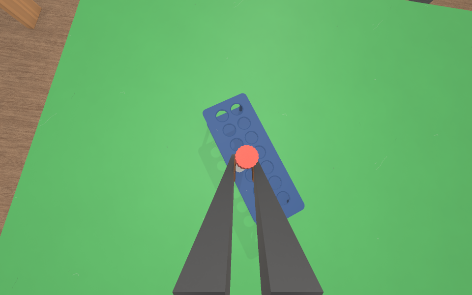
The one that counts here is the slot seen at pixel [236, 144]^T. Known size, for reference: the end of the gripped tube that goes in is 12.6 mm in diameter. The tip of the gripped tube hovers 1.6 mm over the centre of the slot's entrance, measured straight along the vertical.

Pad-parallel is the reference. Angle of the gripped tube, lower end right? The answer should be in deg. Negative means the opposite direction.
-3

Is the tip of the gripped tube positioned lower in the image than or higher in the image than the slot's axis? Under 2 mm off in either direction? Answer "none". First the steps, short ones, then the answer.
Lower end at (239, 166), slot at (236, 144)
Gap along the axis ≈ 1.6 mm
Pushed straight in, it lands at (239, 167)
Its miss has a component of 22.4 px toward the bottom of the picture
Scale that way ≈ 0.82 px/mm
Offset = 22.4 / 0.82 = 27.3 mm
Answer: Lower

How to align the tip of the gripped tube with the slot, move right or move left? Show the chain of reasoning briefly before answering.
Lower end at (239, 166), slot at (236, 144)
Gap along the axis ≈ 1.6 mm
Pushed straight in, it lands at (239, 167)
Its miss has a component of 2.5 px right
Scale that way ≈ 0.82 px/mm
Offset = 2.5 / 0.82 = 3.0 mm
Answer: Left
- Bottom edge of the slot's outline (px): (236, 150)
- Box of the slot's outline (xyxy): [230, 138, 242, 150]
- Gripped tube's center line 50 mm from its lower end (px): (242, 163)
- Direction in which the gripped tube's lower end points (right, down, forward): [-0.06, 0.18, 0.98]
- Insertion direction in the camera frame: [-0.06, 0.18, 0.98]
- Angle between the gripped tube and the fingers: 42°
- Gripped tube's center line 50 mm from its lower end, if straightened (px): (242, 163)
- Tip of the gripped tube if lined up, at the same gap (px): (236, 144)
